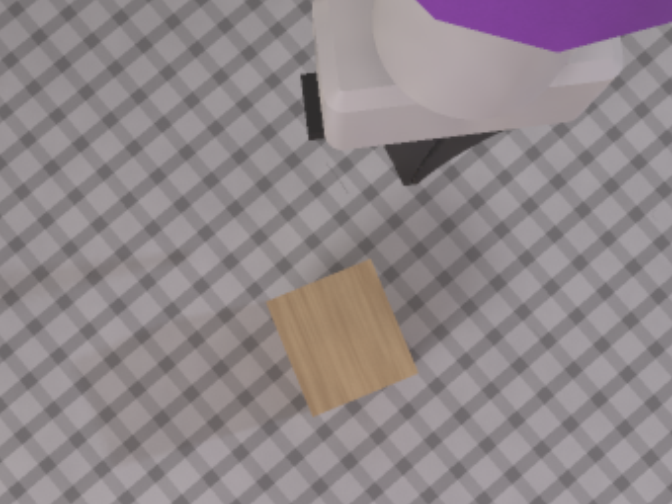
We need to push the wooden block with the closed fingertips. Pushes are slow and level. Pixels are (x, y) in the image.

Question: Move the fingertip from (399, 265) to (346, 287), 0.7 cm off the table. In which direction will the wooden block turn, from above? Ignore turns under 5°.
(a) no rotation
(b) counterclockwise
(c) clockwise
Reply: b
